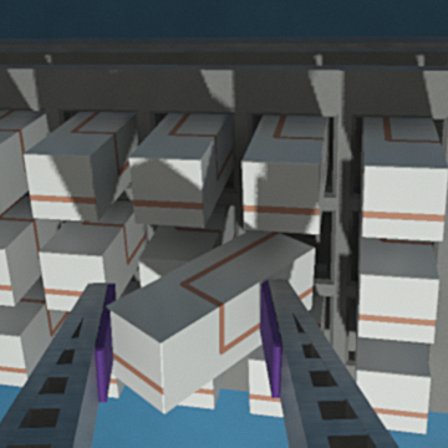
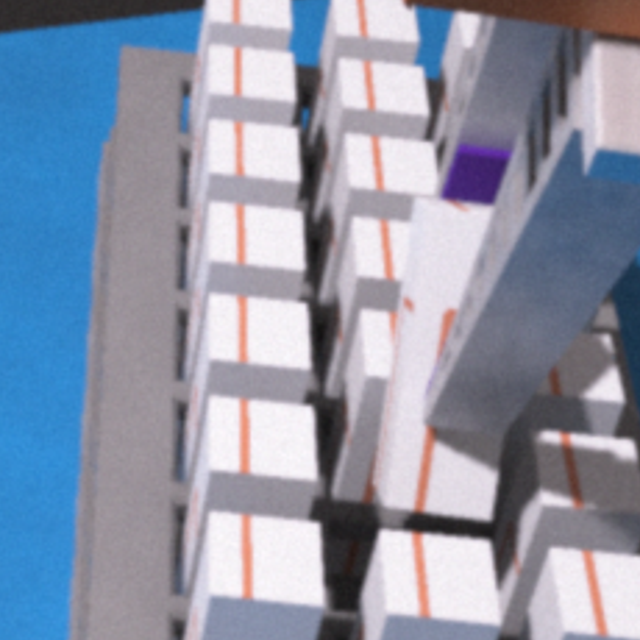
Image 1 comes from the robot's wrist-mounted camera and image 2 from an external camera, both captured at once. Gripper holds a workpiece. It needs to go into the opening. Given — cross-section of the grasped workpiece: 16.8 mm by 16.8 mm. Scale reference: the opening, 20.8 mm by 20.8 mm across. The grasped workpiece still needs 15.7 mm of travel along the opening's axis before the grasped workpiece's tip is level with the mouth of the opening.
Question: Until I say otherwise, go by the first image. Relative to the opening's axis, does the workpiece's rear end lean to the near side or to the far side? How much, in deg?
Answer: far side, 5 deg
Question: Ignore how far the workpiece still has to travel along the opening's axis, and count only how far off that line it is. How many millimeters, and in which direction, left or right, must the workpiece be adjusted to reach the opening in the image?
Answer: 0.7 mm, right
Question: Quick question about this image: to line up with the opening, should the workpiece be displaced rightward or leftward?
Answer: It should be displaced rightward.
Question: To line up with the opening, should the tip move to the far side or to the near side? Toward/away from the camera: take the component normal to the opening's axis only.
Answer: far side
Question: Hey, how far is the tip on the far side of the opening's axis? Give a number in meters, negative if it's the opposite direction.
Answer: -0.0028
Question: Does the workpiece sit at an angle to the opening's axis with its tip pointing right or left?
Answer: right
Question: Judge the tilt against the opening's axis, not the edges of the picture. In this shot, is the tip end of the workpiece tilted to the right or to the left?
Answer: It's tilted to the right.
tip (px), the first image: (285, 265)
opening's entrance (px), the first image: (292, 245)
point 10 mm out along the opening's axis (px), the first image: (288, 264)
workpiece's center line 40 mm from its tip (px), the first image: (166, 339)
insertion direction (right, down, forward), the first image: [0.21, -0.34, 0.92]
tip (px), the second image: (429, 502)
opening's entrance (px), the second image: (393, 567)
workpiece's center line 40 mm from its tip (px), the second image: (466, 260)
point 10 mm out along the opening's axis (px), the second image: (405, 525)
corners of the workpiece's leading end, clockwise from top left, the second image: (372, 484), (473, 497), (490, 521), (384, 508)
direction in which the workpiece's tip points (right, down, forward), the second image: [-0.12, 0.98, 0.15]
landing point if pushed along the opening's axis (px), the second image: (410, 568)
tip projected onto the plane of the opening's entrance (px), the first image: (291, 236)
